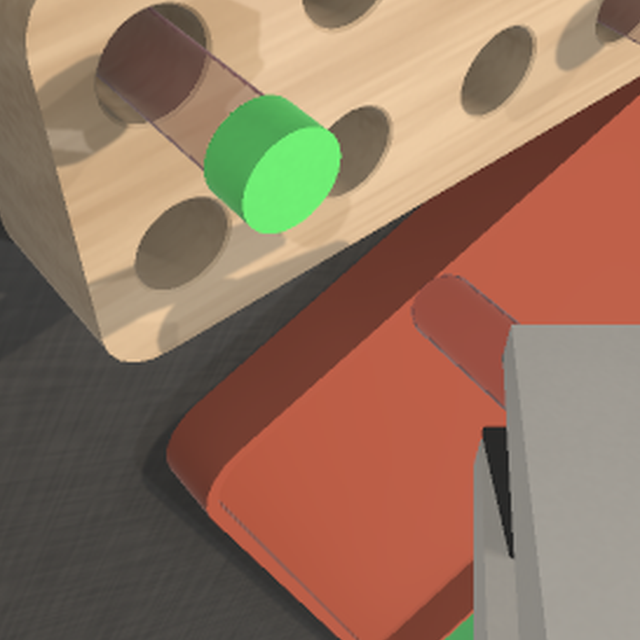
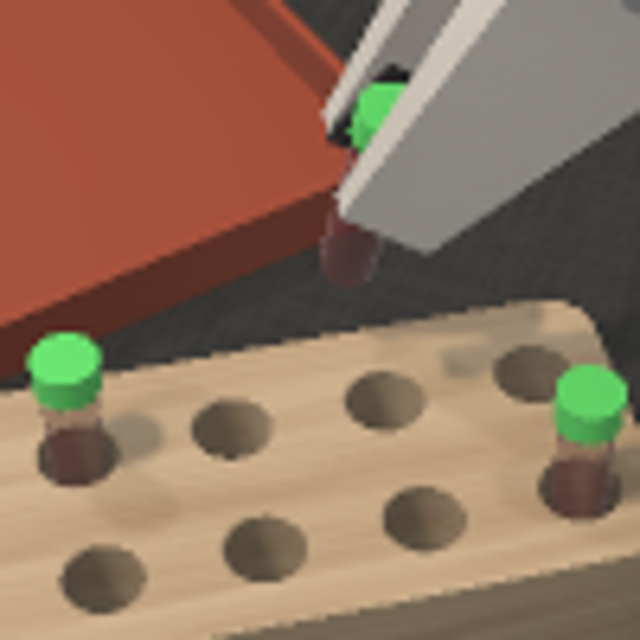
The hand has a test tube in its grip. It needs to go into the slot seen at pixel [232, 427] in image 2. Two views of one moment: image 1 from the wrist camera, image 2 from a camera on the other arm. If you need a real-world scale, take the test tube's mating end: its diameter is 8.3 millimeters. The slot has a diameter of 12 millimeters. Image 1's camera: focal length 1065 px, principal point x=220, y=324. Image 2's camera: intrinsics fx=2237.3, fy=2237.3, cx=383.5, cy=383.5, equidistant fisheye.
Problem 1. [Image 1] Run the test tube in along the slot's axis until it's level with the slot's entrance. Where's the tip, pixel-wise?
x=365, y=241

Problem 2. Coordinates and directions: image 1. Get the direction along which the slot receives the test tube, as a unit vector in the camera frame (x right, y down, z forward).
[-0.57, -0.59, 0.58]

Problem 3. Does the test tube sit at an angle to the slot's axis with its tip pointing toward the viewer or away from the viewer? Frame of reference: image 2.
away

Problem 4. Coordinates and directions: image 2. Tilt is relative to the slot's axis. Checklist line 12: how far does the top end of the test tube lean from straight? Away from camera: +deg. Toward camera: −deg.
-9°

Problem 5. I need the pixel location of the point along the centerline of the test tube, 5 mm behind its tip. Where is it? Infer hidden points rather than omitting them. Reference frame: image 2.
x=351, y=247

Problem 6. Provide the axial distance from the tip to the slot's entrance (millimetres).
13.4

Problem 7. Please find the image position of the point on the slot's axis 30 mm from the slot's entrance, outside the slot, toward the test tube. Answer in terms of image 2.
x=224, y=284

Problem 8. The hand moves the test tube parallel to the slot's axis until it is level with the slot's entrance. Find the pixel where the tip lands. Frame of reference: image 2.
x=345, y=328

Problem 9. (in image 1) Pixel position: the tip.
x=437, y=301

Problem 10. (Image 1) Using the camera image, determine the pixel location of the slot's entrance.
x=499, y=73

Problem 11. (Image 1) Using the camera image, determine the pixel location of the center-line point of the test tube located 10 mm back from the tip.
x=488, y=345

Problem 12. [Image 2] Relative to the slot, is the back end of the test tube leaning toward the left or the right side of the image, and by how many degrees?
Toward the right side, 10 degrees

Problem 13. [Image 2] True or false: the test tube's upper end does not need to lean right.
true

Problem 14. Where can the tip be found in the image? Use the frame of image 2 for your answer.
x=345, y=266

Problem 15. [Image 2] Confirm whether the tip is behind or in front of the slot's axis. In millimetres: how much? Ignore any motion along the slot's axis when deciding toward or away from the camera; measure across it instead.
19.5 mm behind

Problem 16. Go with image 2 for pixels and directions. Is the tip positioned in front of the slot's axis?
no
